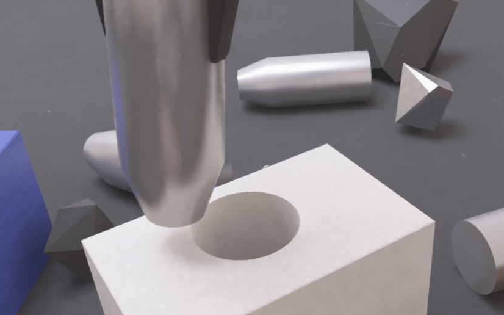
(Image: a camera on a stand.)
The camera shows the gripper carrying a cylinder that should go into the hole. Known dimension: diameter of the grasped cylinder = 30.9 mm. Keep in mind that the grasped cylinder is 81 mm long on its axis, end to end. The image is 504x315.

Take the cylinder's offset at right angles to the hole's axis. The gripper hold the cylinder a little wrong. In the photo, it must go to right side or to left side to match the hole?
Right side
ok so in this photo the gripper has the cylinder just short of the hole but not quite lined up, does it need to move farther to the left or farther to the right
farther to the right
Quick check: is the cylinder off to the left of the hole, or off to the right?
It's off to the left.
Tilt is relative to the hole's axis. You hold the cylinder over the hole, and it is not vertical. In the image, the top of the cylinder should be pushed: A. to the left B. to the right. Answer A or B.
A
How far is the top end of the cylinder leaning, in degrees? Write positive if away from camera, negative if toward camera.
+3.8°
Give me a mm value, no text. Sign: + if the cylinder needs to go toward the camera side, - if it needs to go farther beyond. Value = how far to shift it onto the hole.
-2.8
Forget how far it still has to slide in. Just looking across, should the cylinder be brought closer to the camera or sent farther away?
farther away
